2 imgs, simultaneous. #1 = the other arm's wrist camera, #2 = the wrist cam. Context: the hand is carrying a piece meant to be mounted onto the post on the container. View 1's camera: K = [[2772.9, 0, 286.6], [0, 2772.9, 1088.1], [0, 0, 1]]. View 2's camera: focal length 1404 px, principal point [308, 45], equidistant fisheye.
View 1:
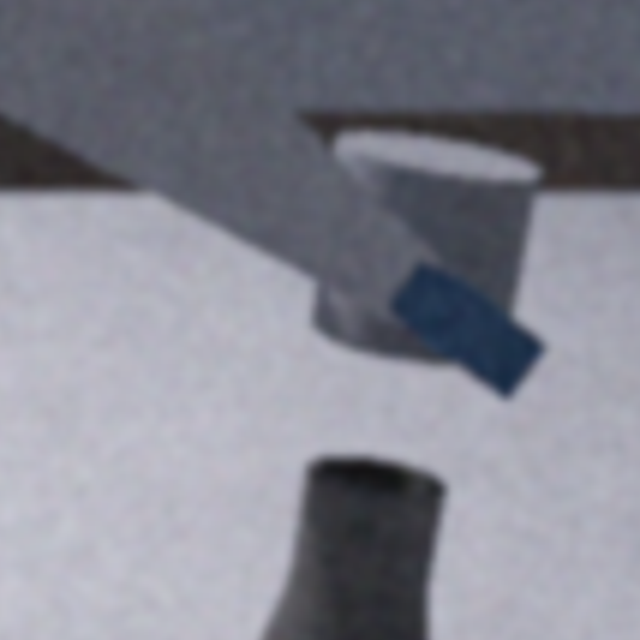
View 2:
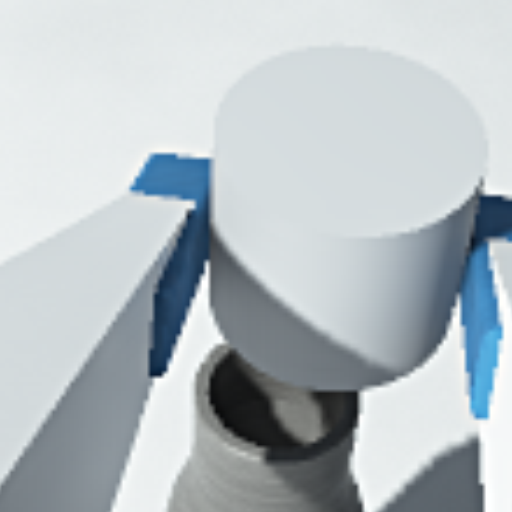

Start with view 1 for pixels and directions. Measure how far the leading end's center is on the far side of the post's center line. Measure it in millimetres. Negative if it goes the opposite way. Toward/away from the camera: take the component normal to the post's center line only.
-4.0
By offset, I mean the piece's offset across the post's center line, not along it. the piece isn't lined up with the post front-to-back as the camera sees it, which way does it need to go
back, away from the camera
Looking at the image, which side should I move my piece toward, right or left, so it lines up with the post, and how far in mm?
Left, 1.0 mm
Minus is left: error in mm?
1.0 mm
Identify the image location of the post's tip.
[376, 474]
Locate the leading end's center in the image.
[407, 342]
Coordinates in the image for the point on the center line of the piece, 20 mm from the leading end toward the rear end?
[438, 160]
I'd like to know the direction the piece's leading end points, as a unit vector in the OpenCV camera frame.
[-0.15, 0.88, 0.45]
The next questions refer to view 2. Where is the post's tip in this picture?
[277, 391]
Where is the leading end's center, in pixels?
[331, 294]
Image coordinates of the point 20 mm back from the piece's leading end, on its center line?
[351, 138]
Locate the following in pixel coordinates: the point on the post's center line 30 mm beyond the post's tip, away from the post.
[297, 185]
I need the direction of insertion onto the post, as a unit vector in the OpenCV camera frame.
[-0.07, 0.76, 0.64]
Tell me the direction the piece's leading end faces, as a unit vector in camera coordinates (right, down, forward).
[-0.07, 0.76, 0.64]
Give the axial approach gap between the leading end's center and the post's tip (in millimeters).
16.4 mm
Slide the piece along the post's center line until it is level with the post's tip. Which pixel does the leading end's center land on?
[317, 397]
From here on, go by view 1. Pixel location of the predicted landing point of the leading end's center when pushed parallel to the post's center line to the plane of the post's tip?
[383, 483]
